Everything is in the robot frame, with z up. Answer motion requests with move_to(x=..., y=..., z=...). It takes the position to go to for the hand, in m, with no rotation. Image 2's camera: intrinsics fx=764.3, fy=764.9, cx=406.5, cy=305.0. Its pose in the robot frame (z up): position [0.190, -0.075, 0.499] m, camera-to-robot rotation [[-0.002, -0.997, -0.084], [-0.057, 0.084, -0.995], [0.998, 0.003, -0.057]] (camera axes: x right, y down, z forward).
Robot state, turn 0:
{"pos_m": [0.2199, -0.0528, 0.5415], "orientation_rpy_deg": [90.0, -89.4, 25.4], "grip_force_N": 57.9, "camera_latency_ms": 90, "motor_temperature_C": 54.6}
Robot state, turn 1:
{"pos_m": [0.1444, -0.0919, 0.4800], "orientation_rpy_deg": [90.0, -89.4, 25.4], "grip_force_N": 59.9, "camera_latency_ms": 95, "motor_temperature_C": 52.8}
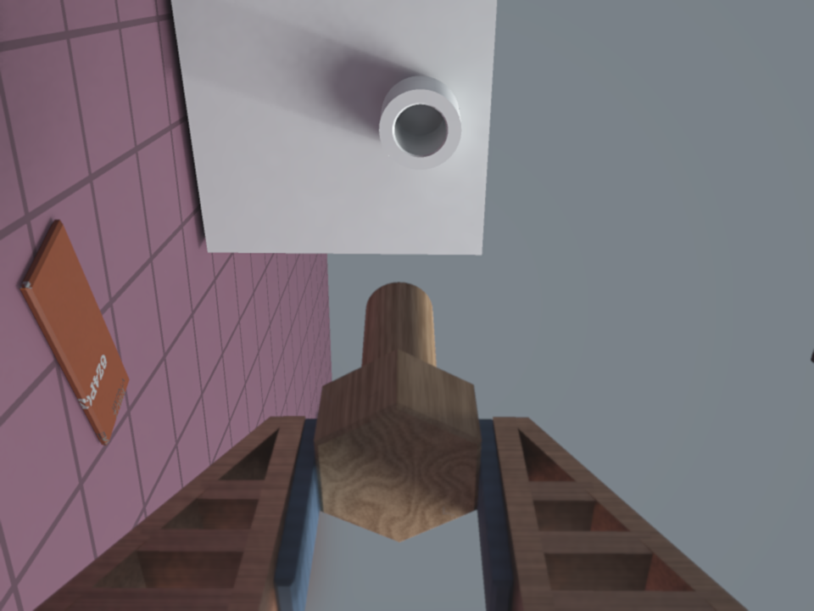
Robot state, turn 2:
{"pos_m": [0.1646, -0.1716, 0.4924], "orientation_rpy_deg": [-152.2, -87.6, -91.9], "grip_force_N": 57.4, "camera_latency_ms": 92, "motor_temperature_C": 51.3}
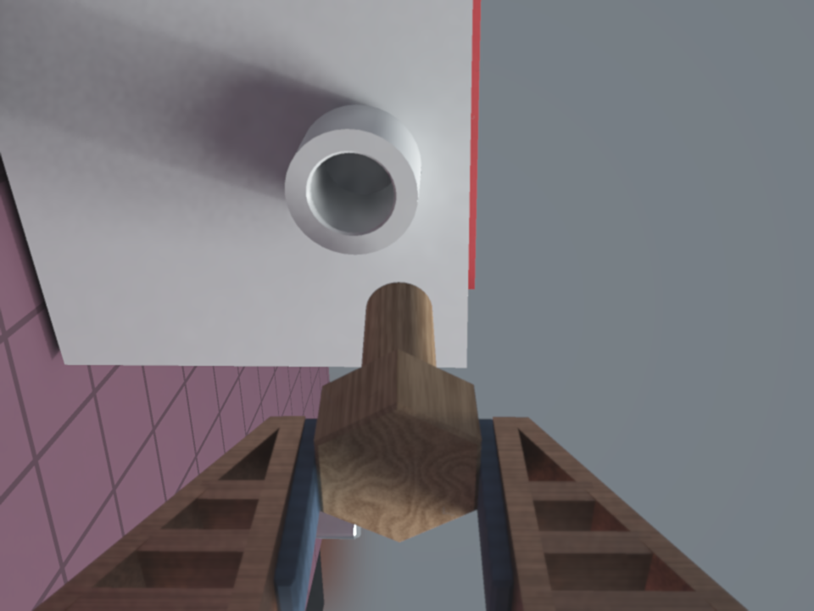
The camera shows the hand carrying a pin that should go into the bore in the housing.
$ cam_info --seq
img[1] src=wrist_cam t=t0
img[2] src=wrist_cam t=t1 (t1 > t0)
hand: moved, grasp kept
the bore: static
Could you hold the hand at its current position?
move_to(x=0.1646, y=-0.1716, z=0.4924)

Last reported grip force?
57.4 N

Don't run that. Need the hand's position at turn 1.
[0.1444, -0.0919, 0.4800]
